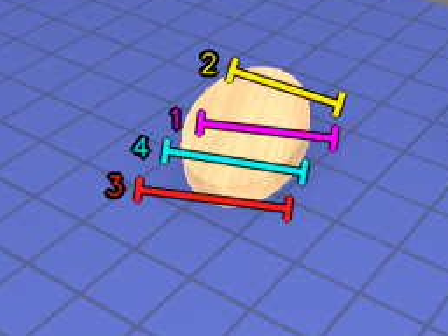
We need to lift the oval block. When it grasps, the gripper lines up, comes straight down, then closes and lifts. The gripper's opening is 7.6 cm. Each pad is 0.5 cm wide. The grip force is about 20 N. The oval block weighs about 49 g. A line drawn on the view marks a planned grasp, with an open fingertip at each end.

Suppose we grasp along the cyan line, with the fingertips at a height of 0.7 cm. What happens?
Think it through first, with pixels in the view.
Open fingertips: (165, 150) and (303, 172)
Way in: clear.
The fingers overlap it by 0.6 cm from their tips.
Width at the pads: 5.9 cm
Once gripped, the pads press on it about 20° from head-on.
Weight: about 49 g
Center of mass: (247, 130), 2.9 cm horizontally from the middle of where it's gripped
The pads can hold that.
Answer: It's held firmly, and lifts cleanly.
